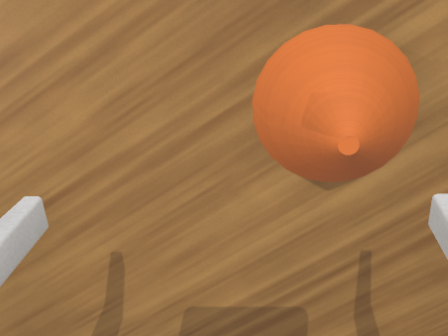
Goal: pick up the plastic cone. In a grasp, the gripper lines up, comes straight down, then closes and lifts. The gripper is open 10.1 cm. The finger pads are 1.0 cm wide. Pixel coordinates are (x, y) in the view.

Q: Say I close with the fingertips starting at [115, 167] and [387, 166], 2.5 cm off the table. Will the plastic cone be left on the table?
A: Yes
